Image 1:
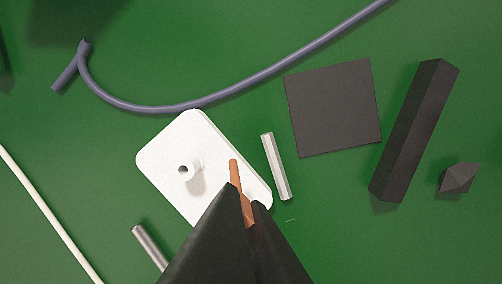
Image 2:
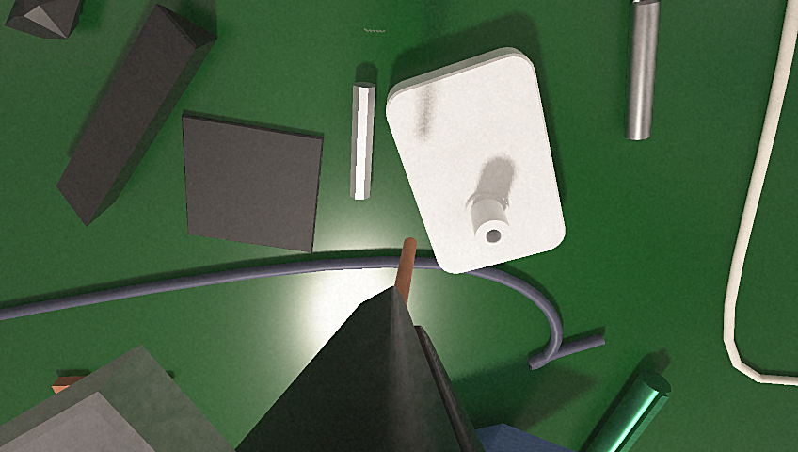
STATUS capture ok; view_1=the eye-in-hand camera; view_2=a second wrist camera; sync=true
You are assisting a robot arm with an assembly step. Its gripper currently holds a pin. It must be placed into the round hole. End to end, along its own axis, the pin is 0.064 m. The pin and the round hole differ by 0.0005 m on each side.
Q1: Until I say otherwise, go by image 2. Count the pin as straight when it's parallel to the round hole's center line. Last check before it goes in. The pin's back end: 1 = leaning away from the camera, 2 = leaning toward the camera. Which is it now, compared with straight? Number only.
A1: 2
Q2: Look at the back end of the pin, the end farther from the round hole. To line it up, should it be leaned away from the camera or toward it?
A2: Away
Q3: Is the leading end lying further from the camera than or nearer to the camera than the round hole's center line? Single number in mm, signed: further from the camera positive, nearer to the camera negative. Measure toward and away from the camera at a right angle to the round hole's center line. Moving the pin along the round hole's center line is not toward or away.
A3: -9.9
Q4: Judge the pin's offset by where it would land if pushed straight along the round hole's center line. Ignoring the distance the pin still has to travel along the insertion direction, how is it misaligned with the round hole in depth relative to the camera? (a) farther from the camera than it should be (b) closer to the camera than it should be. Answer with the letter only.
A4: b
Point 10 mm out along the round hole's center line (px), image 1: [178, 175]
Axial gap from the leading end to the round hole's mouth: 11.3 mm
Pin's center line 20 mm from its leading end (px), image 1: [234, 175]
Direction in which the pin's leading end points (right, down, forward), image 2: [0.10, -0.37, 0.92]
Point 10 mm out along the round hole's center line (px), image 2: [498, 251]
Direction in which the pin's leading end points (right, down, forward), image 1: [-0.10, -0.26, 0.96]
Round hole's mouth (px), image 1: [182, 170]
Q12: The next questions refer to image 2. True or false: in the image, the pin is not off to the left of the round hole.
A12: False
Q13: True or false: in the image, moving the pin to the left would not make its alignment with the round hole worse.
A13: False
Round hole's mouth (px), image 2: [493, 236]
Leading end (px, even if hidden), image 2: [410, 242]
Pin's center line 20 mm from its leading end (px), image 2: [405, 269]
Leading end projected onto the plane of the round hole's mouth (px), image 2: [410, 226]
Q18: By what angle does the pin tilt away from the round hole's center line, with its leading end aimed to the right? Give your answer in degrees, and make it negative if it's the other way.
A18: 3
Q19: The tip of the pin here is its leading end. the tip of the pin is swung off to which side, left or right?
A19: right
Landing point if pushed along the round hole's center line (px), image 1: [234, 157]
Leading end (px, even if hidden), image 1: [232, 162]
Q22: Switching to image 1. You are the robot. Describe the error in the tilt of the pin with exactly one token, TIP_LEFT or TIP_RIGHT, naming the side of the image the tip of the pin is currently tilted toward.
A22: TIP_LEFT
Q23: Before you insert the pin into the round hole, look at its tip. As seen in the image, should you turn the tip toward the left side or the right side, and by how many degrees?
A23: The right side, 8 degrees
